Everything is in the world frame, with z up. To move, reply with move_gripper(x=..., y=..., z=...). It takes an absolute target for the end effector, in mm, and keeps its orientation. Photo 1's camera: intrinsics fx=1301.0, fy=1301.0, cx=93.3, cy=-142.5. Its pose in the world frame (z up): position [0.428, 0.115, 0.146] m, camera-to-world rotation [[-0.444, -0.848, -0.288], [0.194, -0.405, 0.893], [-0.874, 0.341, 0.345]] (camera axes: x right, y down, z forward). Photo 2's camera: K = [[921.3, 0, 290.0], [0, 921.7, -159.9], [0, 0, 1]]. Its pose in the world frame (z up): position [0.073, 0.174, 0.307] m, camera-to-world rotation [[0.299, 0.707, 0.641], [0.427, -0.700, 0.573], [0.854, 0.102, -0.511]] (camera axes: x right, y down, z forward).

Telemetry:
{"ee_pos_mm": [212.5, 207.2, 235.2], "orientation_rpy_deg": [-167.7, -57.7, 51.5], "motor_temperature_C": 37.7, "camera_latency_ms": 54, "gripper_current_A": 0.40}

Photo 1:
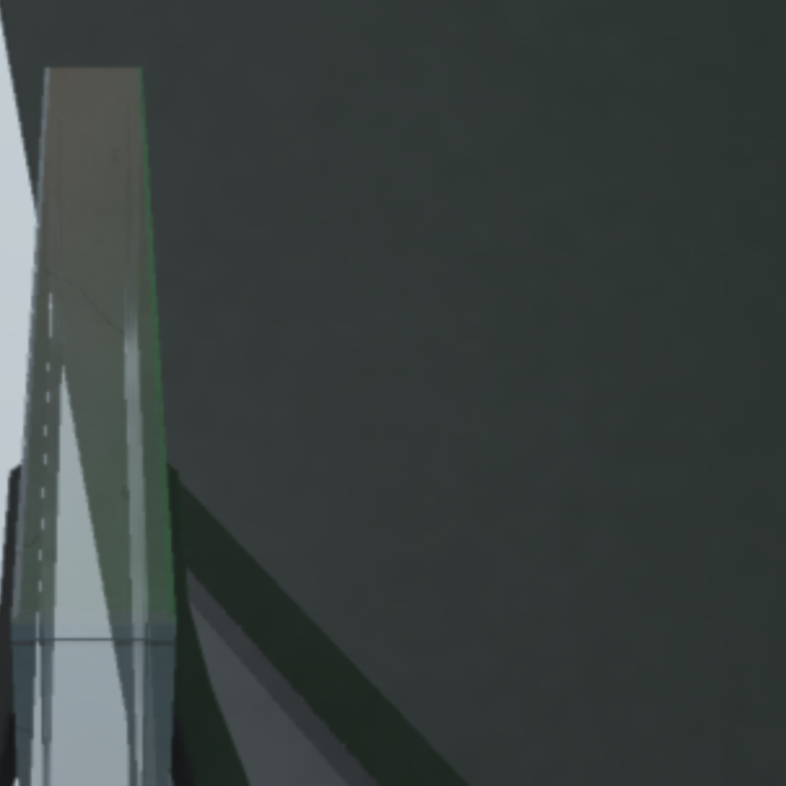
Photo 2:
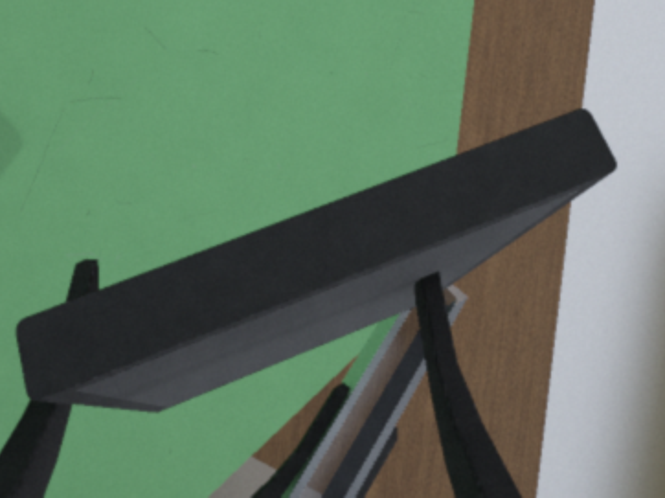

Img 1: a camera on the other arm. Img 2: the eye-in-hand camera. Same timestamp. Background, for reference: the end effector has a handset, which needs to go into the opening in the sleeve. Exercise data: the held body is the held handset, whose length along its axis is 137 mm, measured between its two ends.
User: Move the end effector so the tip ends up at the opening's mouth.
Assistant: move_gripper(x=235.5, y=204.0, z=251.6)
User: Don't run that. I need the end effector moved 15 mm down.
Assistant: move_gripper(x=212.5, y=207.2, z=220.2)
